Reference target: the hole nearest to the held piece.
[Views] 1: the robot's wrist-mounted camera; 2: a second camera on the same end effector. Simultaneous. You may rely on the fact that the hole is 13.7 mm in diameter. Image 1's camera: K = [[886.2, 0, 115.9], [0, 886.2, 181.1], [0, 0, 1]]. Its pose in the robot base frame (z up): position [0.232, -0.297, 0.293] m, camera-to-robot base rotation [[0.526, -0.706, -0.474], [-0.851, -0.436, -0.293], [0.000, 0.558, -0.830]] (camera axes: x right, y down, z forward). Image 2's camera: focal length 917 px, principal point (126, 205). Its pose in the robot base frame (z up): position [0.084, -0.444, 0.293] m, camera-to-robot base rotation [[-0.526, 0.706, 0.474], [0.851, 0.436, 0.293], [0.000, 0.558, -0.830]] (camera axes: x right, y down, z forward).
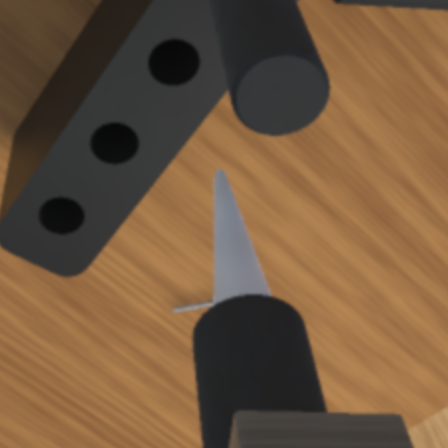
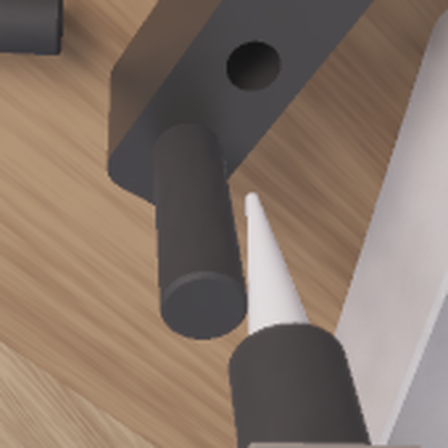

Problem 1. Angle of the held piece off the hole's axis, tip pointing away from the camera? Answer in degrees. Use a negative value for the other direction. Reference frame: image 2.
0
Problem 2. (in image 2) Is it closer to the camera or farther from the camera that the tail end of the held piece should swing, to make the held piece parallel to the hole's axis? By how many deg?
0 degrees
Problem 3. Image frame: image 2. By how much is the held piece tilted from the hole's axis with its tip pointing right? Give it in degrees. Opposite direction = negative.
0
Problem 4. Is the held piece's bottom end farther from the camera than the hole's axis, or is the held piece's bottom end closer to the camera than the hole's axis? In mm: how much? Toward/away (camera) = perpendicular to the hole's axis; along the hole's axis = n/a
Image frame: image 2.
Farther, 0.4 mm
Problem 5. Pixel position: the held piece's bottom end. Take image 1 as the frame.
(220, 174)
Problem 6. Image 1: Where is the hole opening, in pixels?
(174, 62)
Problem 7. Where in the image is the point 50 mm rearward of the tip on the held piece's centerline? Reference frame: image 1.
(250, 345)
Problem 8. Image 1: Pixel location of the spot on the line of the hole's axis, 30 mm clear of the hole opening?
(180, 120)
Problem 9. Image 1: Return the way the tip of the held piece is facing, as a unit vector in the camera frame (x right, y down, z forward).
[0.00, -0.56, 0.83]
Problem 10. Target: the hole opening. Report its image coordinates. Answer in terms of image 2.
(253, 66)
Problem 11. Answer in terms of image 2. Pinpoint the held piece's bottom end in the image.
(252, 197)
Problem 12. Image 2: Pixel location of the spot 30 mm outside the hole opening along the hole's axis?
(268, 124)
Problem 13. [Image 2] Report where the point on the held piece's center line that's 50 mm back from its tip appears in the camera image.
(288, 374)
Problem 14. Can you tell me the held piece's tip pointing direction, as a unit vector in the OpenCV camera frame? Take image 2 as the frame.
[0.00, -0.56, 0.83]
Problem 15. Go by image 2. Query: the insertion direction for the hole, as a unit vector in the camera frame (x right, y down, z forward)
[0.00, -0.56, 0.83]
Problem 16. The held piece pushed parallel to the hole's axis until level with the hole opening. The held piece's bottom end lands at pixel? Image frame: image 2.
(227, 74)
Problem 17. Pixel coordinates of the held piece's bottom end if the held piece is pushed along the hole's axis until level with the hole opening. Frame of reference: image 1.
(199, 55)
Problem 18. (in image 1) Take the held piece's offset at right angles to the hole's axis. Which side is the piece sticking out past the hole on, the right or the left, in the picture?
right
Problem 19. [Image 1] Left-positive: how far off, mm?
-6.8 mm
